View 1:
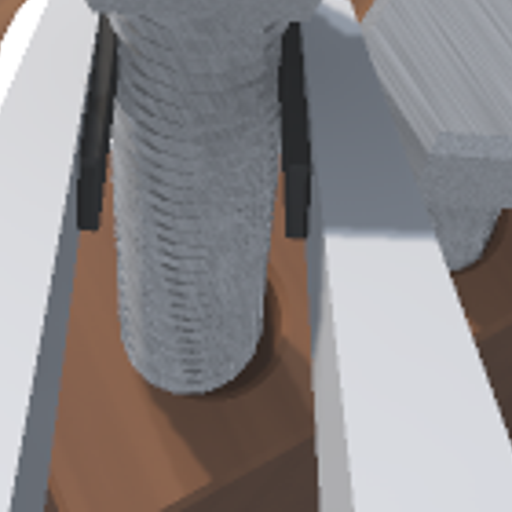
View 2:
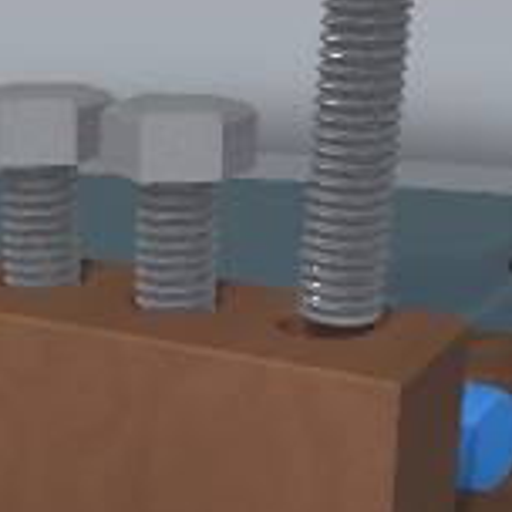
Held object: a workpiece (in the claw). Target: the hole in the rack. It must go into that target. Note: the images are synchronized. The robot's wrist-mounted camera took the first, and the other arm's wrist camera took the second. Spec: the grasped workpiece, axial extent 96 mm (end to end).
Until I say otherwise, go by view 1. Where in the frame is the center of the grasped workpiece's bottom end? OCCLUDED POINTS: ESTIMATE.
(190, 322)
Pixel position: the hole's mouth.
(209, 313)
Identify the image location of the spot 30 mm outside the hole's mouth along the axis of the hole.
(230, 193)
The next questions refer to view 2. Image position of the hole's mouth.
(323, 322)
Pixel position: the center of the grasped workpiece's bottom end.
(340, 312)
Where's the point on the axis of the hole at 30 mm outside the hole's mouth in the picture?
(331, 160)
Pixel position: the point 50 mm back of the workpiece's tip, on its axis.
(364, 37)
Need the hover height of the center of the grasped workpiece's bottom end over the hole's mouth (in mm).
2 mm
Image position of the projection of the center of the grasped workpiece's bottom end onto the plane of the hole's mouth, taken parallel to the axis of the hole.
(339, 324)
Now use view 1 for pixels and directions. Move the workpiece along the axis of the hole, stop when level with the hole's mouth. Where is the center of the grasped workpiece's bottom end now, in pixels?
(188, 330)
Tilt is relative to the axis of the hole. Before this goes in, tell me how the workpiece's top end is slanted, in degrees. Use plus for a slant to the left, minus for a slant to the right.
+3°
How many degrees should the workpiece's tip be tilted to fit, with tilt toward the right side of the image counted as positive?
-3°
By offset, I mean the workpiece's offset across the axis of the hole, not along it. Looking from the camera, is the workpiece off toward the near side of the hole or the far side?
Near side
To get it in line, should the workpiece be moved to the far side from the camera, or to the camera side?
To the far side from the camera, 2 mm.
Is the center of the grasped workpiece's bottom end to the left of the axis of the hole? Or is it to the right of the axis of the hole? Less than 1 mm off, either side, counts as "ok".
left
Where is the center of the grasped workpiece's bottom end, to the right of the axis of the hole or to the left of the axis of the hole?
left
